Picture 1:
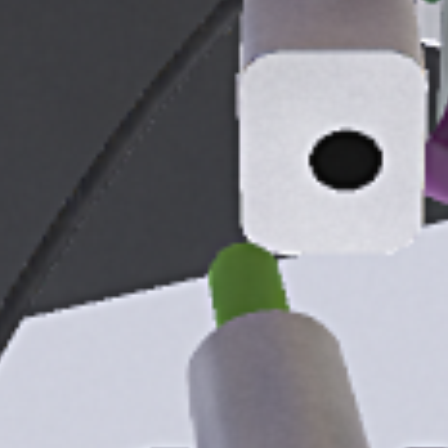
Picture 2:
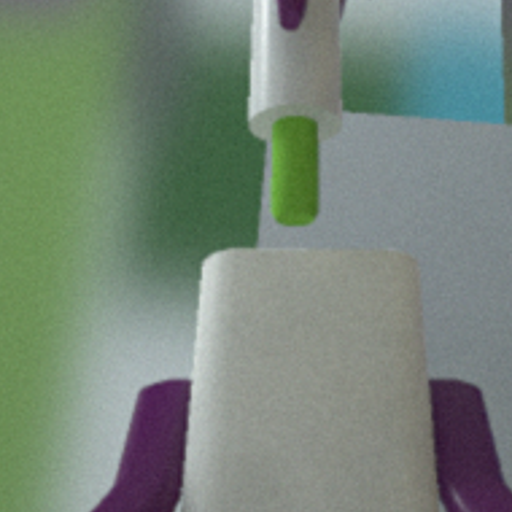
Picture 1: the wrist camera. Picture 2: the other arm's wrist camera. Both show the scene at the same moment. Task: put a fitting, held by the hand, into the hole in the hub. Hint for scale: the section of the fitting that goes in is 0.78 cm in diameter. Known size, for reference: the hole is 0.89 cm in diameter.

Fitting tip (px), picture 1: (241, 266)
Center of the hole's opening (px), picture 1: (346, 160)
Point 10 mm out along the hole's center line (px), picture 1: (349, 211)
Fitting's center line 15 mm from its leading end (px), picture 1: (262, 362)
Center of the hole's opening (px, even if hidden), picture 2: (306, 282)
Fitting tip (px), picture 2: (294, 219)
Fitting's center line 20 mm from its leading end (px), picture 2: (295, 107)
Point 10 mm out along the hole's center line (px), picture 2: (307, 218)
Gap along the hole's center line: 16.9 mm
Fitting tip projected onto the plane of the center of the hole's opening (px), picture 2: (293, 321)
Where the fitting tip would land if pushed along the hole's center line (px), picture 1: (246, 175)
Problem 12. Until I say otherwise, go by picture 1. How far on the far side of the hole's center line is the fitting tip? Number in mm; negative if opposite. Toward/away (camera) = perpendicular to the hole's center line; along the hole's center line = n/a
2.0
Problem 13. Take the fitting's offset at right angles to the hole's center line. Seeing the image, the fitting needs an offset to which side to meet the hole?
The right
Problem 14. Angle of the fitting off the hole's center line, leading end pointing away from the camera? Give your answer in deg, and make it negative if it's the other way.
0
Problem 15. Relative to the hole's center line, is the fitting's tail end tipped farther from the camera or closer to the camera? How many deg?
0°
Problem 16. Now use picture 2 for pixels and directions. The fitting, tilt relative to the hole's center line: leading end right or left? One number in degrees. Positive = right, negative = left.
1
